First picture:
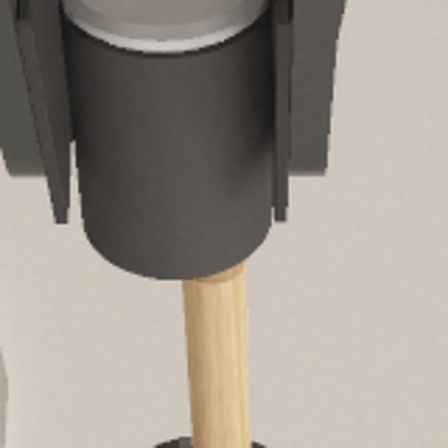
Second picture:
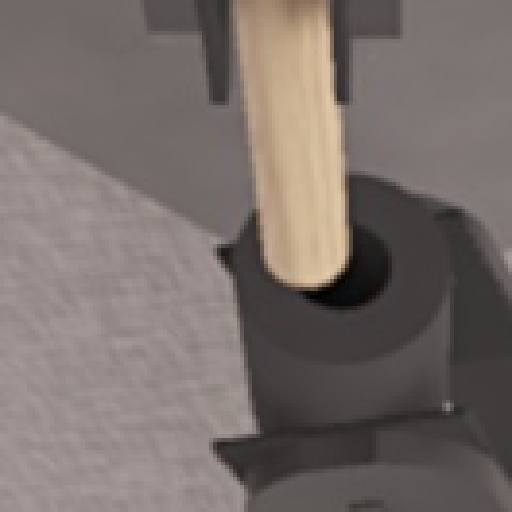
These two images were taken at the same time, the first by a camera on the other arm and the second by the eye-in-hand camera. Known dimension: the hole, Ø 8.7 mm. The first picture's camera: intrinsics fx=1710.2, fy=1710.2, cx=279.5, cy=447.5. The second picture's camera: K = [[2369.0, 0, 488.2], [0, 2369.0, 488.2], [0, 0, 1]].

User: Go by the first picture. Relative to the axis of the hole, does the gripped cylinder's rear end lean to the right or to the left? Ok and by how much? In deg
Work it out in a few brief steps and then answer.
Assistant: Tip at [213, 255]
30 mm back along its center line: [221, 443]
If it were straight, that would be at [219, 443]
The difference has a component of 2.3 px to the right
At about 8.59 px/mm, that's 2.3 / 8.59 = 0.3 mm
Its rear end leans asin(0.3 / 30) = 1° that way, so its tip points to the left
Final answer: Right, 1°
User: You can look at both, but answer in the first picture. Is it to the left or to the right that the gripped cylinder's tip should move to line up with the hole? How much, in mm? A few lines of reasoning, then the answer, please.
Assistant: Tip at [213, 255], hole at [177, 213]
Gap along the axis ≈ 8.2 mm
Pushed straight in, it lands at [211, 195]
Its miss has a component of 34.4 px to the right
Scale that way ≈ 10.12 px/mm
Offset = 34.4 / 10.12 = 3.4 mm
Final answer: Left, 3.4 mm
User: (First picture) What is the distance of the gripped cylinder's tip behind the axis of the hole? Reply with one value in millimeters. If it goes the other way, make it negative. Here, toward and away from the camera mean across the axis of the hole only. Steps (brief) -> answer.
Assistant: The first picture: tip at [213, 255], hole at [177, 213]
The second picture: tip at [306, 254], hole at [341, 266]
Let g be the gap along the axis, d the offset away from the first picture's camera, and s the offset to the right in the first picture
s ≈ 3.4 mm
In the first picture it looks 4.4 mm out along the axis: 0.74 g - 0.67 d + 0.01 s = 4.4
In the second picture it looks -2.8 mm across the axis (right is positive): -1.0 d - 0.09 s = -2.8
Solving: g = 8.2 mm, d = 2.5 mm
Final answer: 2.5
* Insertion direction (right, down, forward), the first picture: [0.01, -0.64, -0.76]
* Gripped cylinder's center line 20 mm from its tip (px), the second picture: [294, 123]
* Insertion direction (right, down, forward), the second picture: [-0.03, 0.40, 0.92]
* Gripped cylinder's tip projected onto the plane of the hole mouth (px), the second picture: [310, 301]
